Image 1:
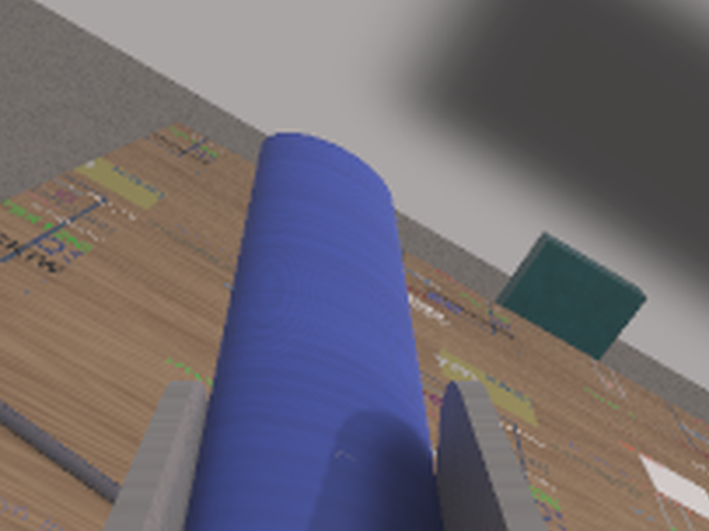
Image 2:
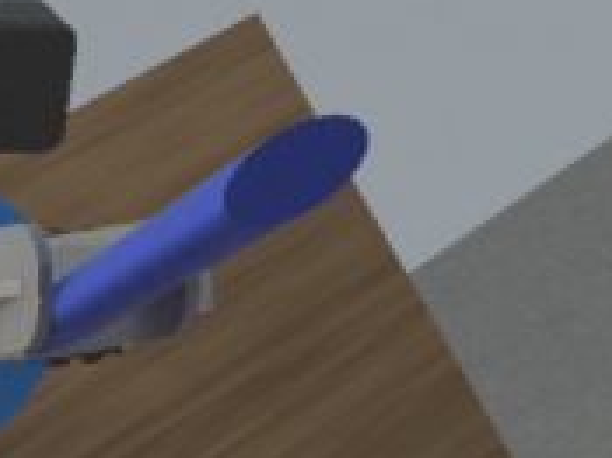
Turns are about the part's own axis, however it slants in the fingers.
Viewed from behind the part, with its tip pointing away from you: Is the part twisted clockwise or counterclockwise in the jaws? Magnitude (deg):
28° clockwise
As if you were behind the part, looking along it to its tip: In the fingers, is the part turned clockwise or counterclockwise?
Clockwise
